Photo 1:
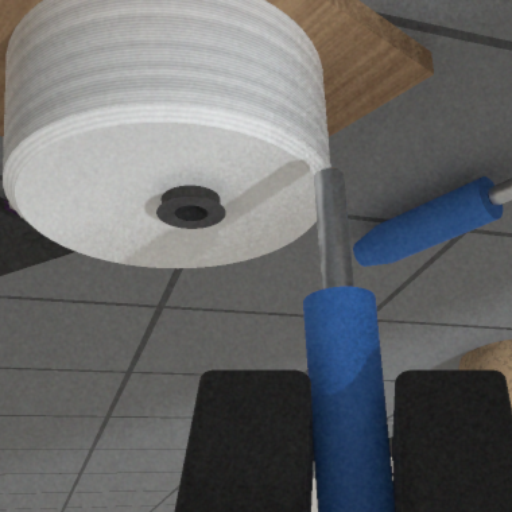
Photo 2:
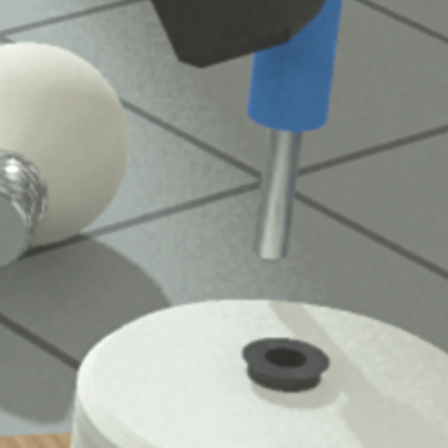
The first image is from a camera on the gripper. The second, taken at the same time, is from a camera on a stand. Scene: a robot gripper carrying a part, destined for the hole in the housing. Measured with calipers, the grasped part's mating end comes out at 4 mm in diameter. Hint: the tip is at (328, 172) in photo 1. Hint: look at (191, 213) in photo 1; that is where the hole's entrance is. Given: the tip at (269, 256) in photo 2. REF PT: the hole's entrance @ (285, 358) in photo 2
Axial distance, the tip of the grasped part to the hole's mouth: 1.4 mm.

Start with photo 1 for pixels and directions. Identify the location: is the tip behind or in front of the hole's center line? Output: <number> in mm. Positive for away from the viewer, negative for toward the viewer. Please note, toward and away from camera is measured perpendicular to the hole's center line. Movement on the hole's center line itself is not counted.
-13
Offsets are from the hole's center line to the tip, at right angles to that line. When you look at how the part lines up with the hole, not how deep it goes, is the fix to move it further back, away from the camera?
Yes
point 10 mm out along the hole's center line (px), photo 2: (295, 277)
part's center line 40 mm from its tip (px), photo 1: (353, 474)
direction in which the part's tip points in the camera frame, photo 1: [-0.08, -0.96, 0.26]
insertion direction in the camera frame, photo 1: [-0.08, -0.96, 0.26]
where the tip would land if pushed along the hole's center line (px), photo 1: (327, 162)
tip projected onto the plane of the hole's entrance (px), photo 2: (268, 267)
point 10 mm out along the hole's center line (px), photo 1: (193, 277)
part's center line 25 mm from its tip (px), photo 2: (294, 59)
